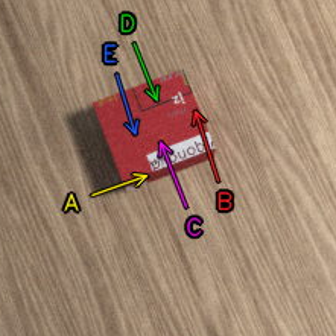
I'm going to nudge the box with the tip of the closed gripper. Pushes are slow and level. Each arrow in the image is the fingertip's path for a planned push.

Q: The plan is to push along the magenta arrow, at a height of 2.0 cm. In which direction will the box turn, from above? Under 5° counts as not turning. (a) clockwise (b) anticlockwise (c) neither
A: c
